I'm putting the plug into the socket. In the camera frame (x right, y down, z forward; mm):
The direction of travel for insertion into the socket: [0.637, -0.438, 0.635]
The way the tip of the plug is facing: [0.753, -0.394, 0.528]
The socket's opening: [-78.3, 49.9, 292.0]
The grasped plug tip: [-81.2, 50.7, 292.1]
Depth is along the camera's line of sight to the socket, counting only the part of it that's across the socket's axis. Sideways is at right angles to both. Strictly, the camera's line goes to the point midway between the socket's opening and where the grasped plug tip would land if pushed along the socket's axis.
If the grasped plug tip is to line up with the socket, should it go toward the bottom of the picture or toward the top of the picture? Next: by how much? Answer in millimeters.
Down, 0.9 mm

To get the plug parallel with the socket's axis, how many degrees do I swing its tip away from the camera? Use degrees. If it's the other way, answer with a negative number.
7

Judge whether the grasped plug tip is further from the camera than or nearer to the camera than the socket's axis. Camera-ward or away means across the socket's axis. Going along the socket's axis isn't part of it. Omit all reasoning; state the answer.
Further

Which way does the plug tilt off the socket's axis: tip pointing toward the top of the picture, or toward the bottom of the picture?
Down
